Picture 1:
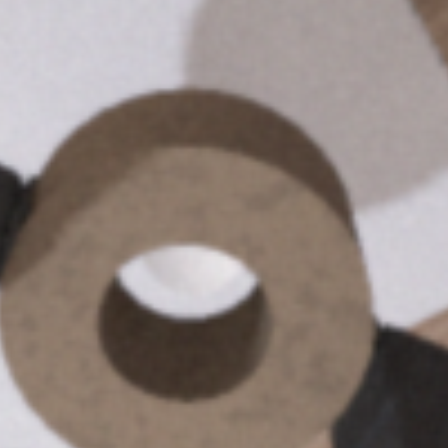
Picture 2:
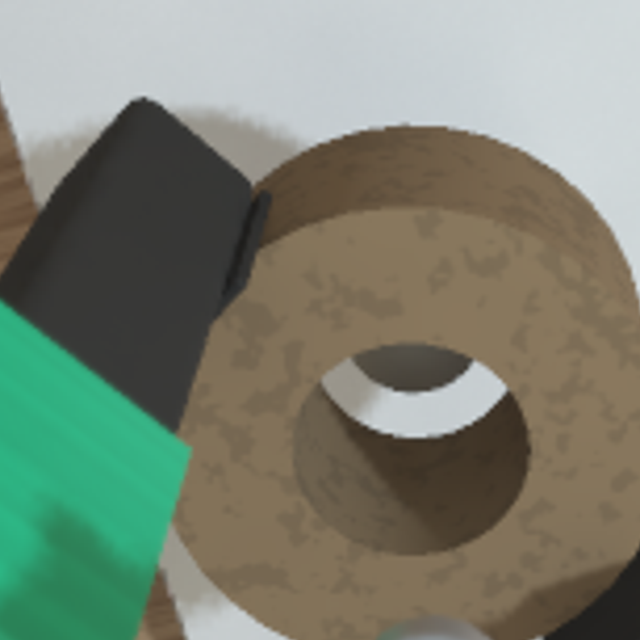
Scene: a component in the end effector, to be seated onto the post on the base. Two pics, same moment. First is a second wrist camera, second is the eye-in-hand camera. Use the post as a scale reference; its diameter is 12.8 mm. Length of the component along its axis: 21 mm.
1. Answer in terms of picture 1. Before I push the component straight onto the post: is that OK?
Yes. It's lined up and straight, so slide it straight on.
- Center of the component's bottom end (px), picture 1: (189, 247)
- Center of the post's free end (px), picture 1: (193, 247)
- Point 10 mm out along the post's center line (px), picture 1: (191, 283)
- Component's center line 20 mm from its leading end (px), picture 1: (185, 323)
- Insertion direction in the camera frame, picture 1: [0.00, -0.42, 0.91]
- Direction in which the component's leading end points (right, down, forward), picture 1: [0.00, -0.42, 0.91]
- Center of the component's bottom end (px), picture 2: (415, 343)
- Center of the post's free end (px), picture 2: (413, 329)
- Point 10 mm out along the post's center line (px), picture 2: (410, 376)
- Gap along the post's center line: 1.5 mm
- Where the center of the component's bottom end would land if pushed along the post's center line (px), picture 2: (416, 337)
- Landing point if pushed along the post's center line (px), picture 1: (189, 242)
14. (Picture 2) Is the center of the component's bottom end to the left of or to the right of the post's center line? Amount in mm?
Right, 0.3 mm
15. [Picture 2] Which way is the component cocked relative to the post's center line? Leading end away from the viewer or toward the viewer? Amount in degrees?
Toward, 0.1°
